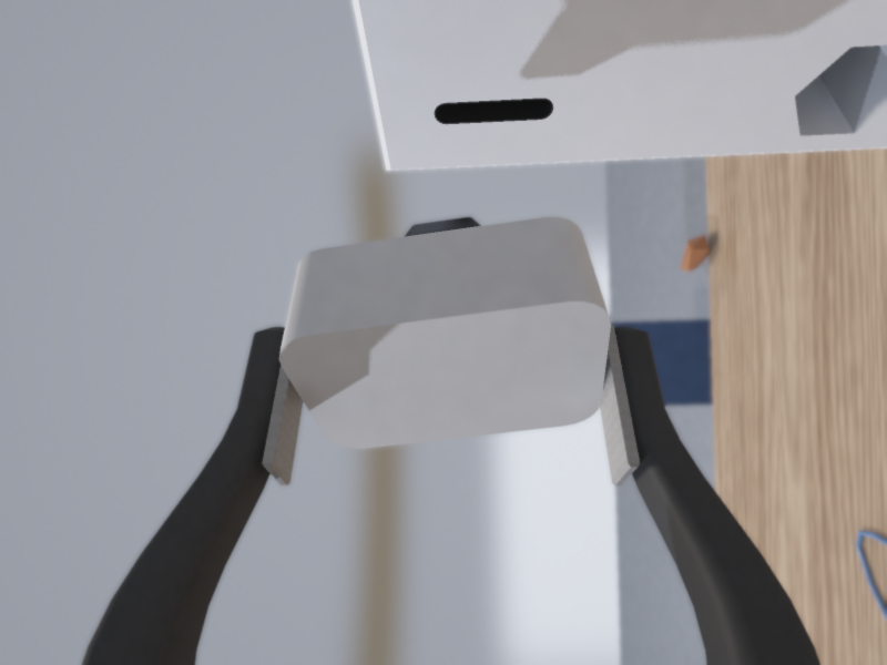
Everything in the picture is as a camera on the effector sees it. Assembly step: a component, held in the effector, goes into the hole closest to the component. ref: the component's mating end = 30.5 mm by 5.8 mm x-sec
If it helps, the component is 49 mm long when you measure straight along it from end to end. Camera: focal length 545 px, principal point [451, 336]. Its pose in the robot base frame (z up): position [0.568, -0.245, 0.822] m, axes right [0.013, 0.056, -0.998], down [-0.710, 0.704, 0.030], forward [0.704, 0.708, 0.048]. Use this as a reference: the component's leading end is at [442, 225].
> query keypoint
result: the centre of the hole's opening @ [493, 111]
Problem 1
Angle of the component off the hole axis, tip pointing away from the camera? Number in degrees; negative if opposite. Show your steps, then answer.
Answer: Tip at [442, 225]
30 mm back along its center line: [447, 312]
If it were straight, that would be at [441, 325]
The difference has a component of 11.4 px toward the camera
At about 2.58 px/mm, that's 11.4 / 2.58 = 4.4 mm
Its tail end leans asin(4.4 / 30) = 8° that way, so its tip points away from the camera
So: 8
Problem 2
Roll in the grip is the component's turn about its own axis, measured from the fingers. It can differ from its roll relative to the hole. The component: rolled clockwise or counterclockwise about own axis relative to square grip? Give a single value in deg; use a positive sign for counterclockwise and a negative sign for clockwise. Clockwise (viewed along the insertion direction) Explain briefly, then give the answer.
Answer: Across its tip, its midline runs from [410, 229] to [474, 220]
Square in the fingers, that would run from [410, 226] to [474, 224]
So it's rolled about 8° counterclockwise
So: 8
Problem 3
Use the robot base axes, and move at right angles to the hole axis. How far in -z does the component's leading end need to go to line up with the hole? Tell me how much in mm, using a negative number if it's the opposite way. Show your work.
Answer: Move right ≈ 13.8 mm, along [0.00, 0.01, -1.00]
Move away from the camera ≈ -10.5 mm, along [0.22, 0.98, 0.01]
z: 13.8 × -1.0 + -10.5 × 0.01 = -13.9 mm
So: 13.9
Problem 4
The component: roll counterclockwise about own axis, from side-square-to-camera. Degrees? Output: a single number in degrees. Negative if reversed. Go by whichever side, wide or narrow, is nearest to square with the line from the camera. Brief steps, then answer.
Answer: Across its tip, its midline runs from [410, 229] to [474, 220]
Square to the camera, that would run from [410, 227] to [474, 223]
So it's rolled about 6° counterclockwise
So: 6
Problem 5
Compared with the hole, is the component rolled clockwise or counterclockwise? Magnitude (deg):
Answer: Counterclockwise, 4°
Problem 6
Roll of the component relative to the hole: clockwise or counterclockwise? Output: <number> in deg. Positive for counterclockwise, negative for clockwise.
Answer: 4
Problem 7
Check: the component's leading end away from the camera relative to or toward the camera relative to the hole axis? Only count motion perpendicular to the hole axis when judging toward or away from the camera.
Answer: Away
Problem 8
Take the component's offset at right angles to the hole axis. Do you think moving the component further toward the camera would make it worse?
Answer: No
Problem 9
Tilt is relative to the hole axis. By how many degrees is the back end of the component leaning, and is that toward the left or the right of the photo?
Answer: 3°, toward the right.
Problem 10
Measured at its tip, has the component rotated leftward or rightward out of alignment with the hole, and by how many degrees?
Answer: Leftward, 3°
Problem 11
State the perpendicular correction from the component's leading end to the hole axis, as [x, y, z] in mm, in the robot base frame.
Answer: [-2.3, -10.1, -13.9]
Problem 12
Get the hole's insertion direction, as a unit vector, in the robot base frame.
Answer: [0.98, -0.22, 0.00]
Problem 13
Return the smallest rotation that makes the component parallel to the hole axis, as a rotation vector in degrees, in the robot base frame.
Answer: [1, 3, -8]
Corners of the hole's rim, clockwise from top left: [434, 103], [553, 97], [551, 119], [436, 124]
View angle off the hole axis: 36°
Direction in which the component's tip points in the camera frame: [-0.05, -0.76, 0.65]
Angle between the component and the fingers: 9°
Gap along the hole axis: 29.8 mm
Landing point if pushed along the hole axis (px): [443, 146]
